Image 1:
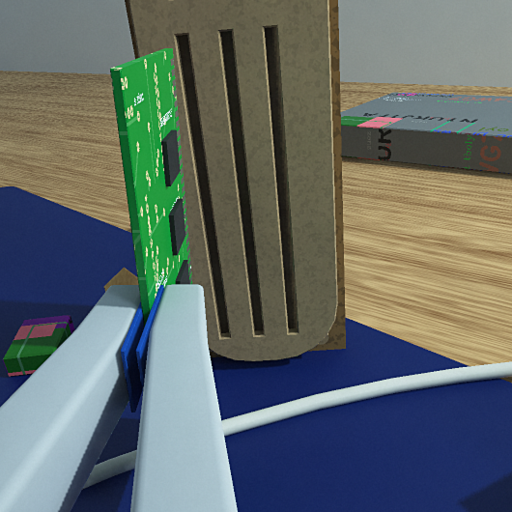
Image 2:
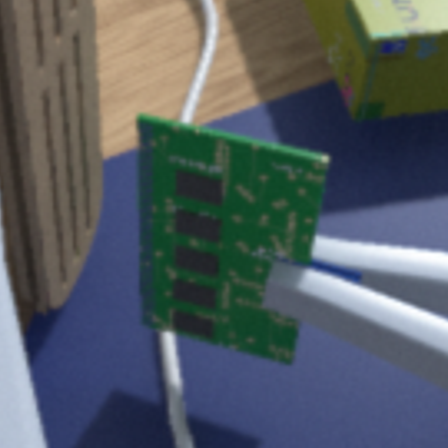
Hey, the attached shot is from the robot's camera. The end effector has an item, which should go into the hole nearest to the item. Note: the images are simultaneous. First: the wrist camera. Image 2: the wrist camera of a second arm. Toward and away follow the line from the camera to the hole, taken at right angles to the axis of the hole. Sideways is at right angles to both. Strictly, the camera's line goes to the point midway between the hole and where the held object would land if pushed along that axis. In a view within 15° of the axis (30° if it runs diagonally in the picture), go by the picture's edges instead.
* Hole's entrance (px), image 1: (206, 206)
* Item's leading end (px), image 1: (185, 240)
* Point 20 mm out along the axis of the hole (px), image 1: (197, 233)
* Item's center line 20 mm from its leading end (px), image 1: (172, 273)
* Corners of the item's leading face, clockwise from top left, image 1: (165, 58), (173, 58), (200, 379), (194, 379)
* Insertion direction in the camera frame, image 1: [0.00, -0.52, 0.85]
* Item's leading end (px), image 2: (139, 230)
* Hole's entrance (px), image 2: (55, 199)
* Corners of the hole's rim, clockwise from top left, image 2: (47, 89), (66, 281), (63, 288), (42, 98)
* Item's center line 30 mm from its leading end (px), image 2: (250, 258)
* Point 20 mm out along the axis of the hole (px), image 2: (126, 218)
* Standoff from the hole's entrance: 24.4 mm
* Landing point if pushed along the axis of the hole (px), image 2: (52, 206)
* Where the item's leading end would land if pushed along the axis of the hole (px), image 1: (197, 207)
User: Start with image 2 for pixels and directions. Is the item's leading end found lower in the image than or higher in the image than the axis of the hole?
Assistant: Lower
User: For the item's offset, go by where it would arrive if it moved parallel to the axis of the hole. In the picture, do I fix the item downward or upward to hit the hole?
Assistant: Fix it upward in the picture.
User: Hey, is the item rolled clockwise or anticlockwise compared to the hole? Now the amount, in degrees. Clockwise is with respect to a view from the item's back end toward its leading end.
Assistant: Clockwise, 4.0 degrees
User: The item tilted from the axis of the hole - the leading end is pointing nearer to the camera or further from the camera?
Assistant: Further
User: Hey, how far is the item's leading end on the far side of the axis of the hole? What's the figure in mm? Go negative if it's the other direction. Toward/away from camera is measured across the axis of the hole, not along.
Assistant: -1.4
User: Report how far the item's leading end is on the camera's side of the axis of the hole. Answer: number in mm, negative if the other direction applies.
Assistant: 1.4
